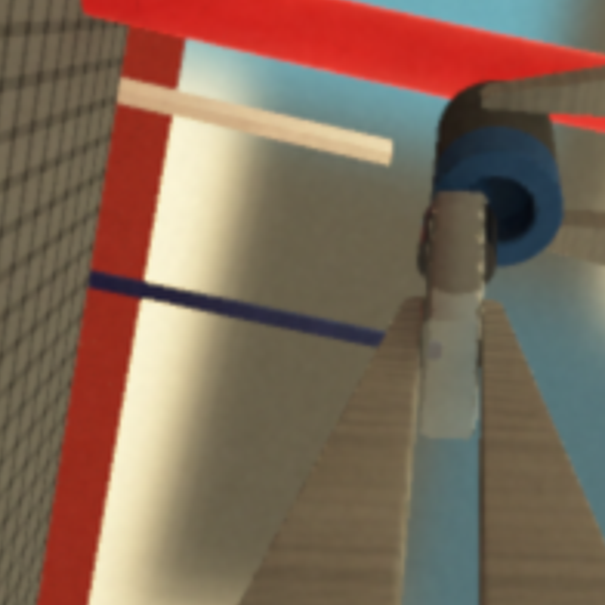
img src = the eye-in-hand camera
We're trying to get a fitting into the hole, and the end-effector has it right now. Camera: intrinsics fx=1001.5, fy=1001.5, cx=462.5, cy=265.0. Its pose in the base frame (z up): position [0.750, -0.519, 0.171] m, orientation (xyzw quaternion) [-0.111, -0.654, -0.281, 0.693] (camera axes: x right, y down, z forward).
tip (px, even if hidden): (459, 224)
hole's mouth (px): (496, 211)
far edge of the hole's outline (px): (496, 244)
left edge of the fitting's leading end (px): (423, 223)
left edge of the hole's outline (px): (458, 211)
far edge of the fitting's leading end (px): (459, 253)
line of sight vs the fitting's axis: 32°
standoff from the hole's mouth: 2.4 mm
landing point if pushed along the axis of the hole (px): (459, 217)
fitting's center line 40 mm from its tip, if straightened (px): (454, 351)
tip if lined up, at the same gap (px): (497, 218)

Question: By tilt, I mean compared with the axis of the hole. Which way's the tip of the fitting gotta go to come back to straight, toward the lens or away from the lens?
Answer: Away

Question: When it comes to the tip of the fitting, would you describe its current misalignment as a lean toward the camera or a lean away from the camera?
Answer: Toward

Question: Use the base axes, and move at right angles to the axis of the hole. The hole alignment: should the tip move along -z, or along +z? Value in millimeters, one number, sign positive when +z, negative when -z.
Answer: 6.6

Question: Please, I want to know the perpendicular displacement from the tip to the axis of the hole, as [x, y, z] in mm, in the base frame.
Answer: [0.0, -3.1, 6.6]

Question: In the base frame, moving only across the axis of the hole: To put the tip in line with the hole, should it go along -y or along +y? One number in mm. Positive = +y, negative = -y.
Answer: -3.1

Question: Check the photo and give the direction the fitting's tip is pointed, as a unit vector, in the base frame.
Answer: [-1.00, -0.04, 0.01]

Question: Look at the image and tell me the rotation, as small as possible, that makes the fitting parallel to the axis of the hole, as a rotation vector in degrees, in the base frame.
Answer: [0, 0, -2]
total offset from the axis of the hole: 7.3 mm
